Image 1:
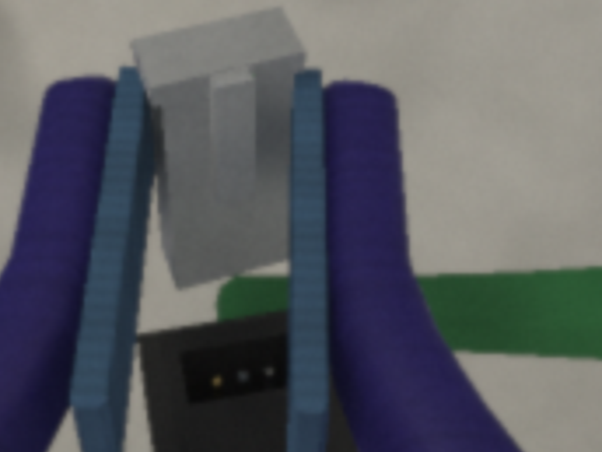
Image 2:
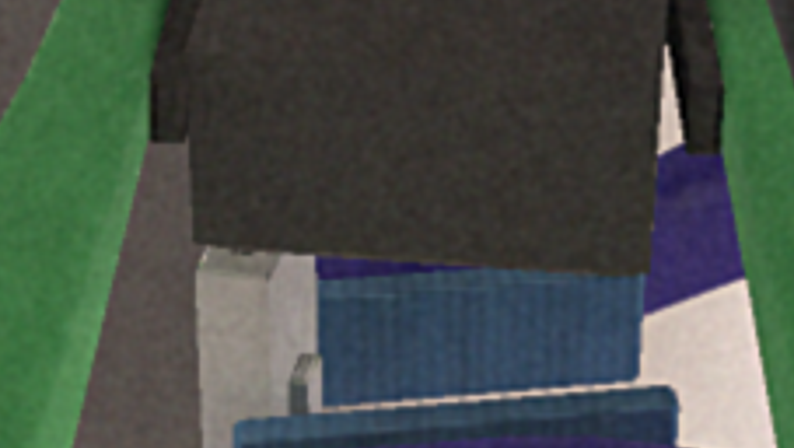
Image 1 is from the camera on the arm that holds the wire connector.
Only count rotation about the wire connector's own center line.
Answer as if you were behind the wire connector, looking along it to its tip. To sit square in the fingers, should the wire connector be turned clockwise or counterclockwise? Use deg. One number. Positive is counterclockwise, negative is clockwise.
-20.3
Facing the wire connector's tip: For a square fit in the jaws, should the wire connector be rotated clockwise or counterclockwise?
Counterclockwise
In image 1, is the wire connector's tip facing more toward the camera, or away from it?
Away
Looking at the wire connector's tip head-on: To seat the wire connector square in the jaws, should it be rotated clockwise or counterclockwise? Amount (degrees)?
20.3° counterclockwise
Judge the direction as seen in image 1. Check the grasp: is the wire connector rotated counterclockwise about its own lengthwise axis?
Yes
